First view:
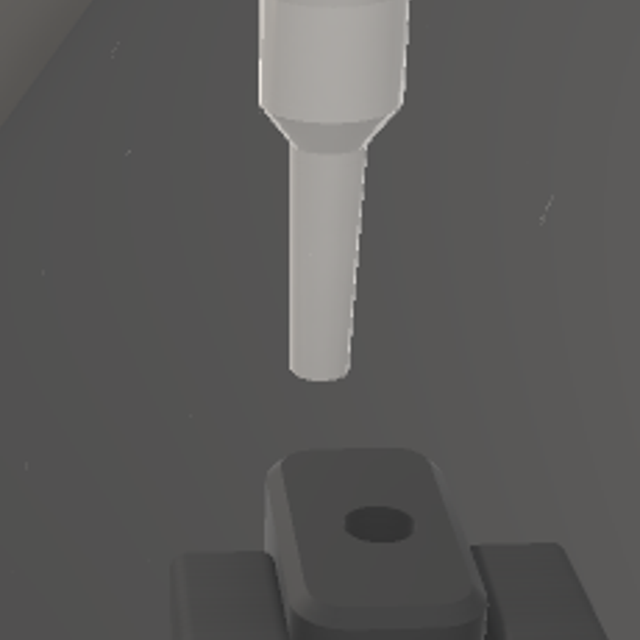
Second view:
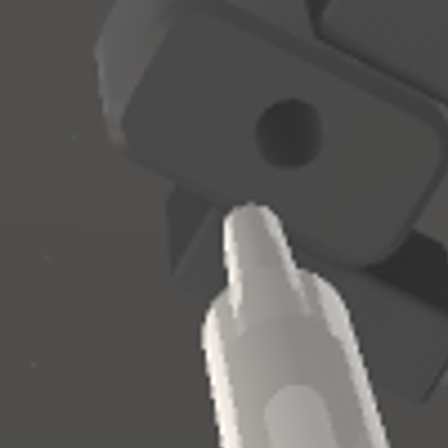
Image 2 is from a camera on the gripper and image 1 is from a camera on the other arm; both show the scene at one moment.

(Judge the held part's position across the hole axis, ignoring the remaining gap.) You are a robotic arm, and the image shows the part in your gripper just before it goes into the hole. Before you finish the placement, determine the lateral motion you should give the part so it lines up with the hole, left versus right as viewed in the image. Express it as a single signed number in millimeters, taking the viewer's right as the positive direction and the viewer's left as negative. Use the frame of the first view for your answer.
+5.1 mm
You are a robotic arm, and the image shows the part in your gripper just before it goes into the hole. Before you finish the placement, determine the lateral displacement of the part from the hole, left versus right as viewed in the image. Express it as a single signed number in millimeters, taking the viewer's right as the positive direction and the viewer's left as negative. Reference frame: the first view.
-5.1 mm
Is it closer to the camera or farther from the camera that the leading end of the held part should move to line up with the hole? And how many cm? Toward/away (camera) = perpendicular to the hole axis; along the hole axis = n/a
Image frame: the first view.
Closer, 0.12 cm
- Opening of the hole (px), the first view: [379, 524]
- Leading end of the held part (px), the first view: [319, 368]
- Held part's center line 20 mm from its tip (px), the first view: [330, 111]
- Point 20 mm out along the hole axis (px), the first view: [393, 288]
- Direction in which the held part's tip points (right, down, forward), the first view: [0.05, 0.86, 0.51]
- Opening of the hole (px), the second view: [290, 134]
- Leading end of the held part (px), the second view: [251, 231]
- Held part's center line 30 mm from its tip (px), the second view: [289, 386]
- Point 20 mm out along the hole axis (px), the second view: [316, 220]
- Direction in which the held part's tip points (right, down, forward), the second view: [0.03, -0.45, 0.89]
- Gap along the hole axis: 1.28 cm
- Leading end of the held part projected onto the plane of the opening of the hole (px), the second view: [238, 176]
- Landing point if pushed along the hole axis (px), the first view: [313, 513]
